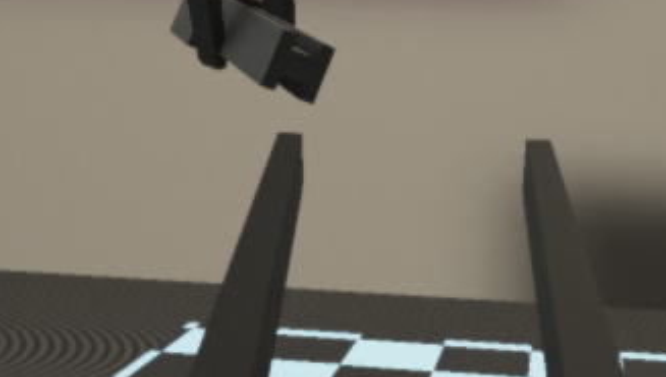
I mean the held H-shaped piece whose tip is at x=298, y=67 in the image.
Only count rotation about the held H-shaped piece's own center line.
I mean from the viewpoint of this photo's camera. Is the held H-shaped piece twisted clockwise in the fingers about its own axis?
yes
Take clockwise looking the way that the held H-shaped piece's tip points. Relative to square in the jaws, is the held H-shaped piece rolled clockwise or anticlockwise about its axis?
anticlockwise
